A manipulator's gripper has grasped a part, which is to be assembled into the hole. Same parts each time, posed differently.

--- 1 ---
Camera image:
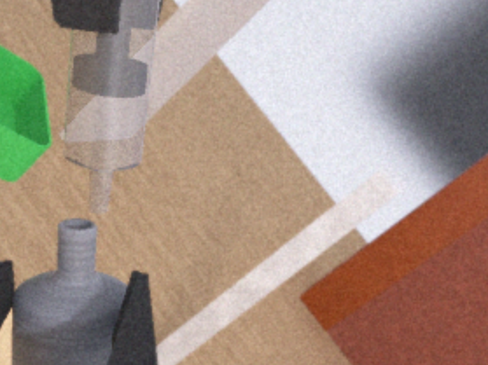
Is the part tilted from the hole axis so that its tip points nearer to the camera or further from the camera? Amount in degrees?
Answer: further, 6 degrees
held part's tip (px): (97, 209)

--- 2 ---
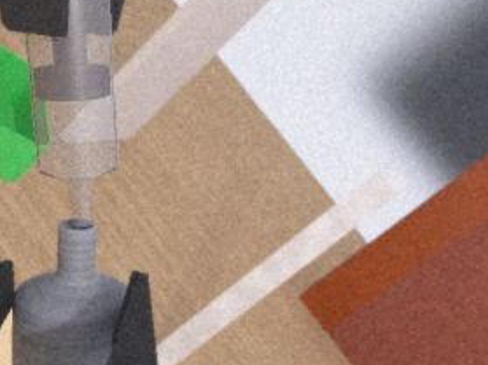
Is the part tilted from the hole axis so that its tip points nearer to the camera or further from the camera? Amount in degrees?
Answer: further, 1 degree
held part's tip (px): (82, 223)

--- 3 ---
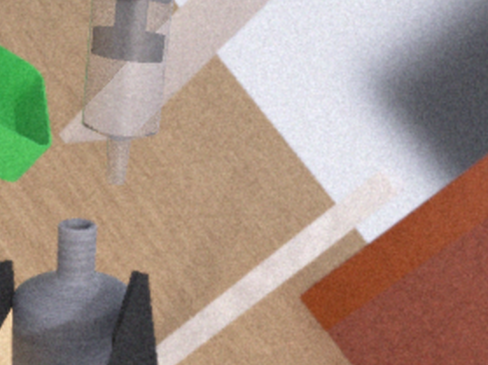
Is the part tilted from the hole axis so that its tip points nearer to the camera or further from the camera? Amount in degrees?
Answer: further, 1 degree
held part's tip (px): (114, 182)

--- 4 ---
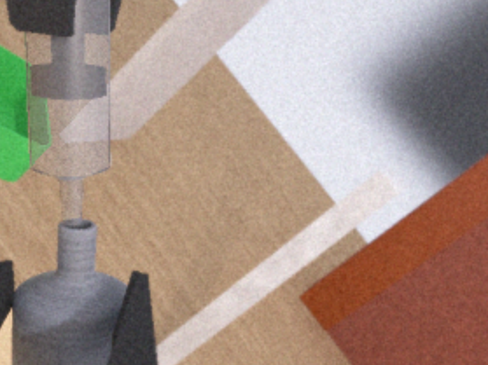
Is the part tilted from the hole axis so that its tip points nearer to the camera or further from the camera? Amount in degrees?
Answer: 0 degrees
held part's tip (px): (72, 222)

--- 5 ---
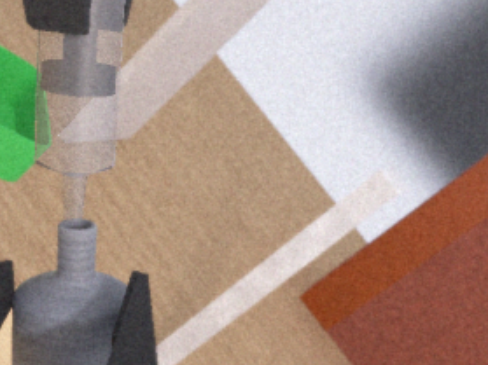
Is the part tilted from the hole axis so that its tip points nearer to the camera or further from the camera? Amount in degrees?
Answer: 0 degrees
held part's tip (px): (72, 218)

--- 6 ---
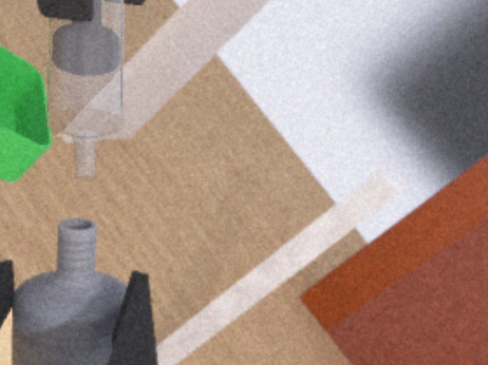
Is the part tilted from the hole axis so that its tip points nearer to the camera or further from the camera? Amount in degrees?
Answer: nearer, 34 degrees
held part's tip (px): (84, 178)

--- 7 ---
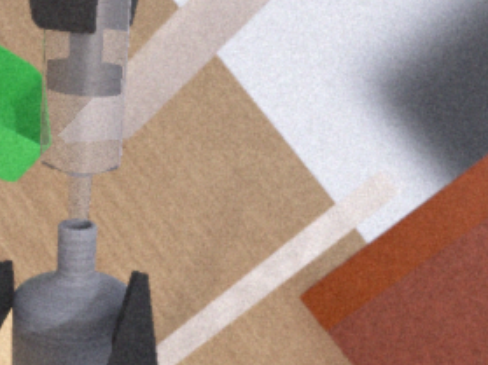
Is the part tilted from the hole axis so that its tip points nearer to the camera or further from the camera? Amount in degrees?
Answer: 0 degrees
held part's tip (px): (78, 218)

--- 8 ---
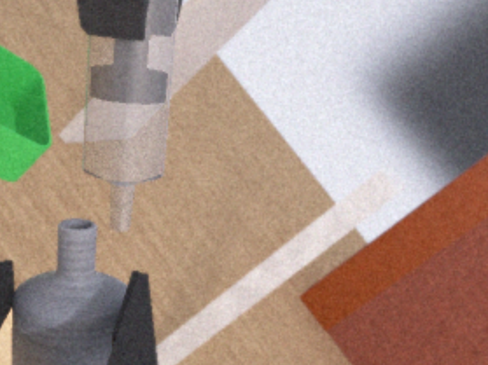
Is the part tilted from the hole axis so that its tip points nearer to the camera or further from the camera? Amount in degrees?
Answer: 0 degrees
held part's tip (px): (119, 228)
